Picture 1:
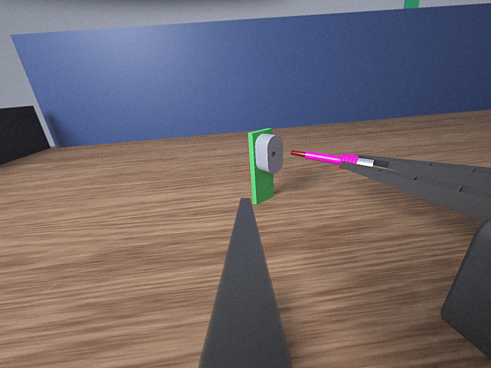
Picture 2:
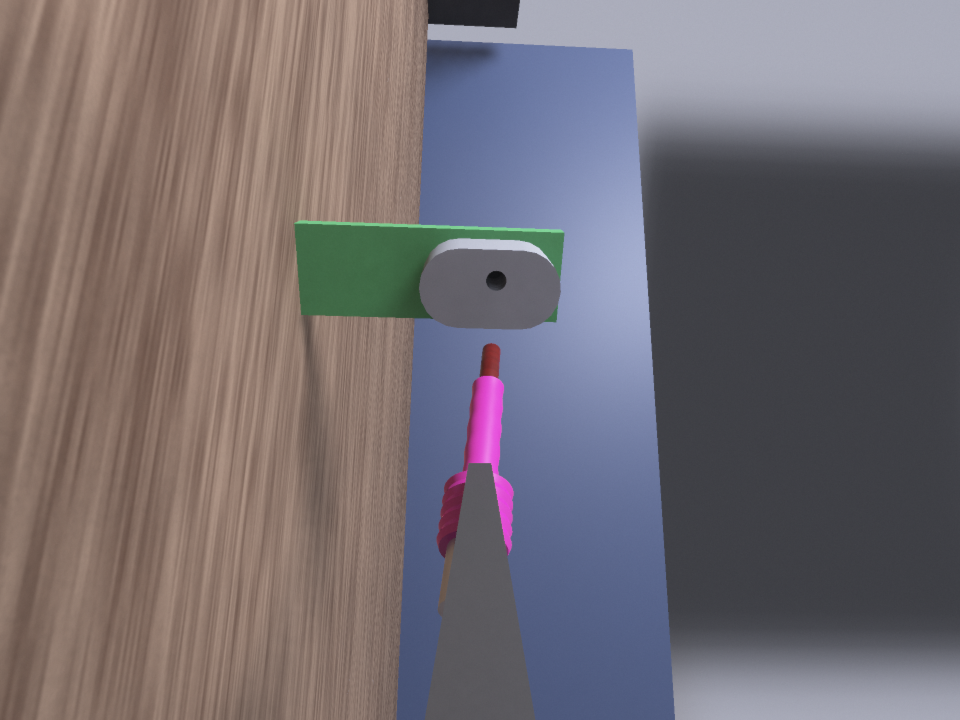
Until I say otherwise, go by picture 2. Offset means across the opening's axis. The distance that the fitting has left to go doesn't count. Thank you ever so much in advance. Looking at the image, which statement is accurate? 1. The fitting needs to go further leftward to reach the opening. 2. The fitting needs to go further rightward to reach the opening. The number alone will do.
2
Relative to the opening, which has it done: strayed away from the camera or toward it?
away
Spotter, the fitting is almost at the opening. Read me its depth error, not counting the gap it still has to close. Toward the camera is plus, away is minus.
-16.1 mm
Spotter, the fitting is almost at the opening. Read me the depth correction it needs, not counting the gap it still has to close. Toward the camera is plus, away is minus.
+16.1 mm
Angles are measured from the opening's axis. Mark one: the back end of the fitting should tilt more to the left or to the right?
right
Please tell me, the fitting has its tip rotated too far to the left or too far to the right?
Too far to the right.
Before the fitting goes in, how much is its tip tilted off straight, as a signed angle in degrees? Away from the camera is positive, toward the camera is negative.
-18°
